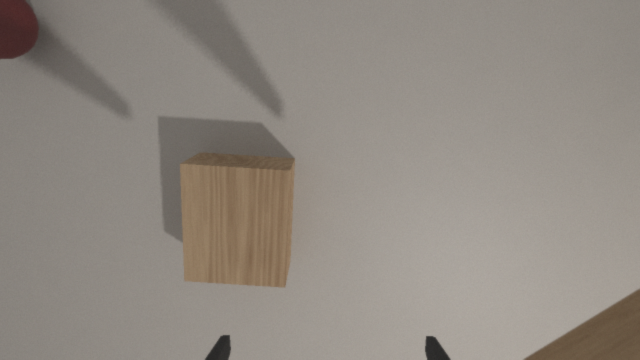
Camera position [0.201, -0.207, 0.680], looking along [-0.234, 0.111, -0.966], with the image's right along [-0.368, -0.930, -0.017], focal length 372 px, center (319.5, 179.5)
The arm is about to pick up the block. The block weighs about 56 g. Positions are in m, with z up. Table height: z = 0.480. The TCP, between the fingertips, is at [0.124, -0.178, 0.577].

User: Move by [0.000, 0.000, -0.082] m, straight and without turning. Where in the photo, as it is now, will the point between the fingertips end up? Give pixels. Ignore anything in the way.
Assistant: [327, 238]

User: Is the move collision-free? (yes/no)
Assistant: no

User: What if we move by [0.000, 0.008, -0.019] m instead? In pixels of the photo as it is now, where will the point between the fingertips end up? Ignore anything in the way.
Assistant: [307, 314]
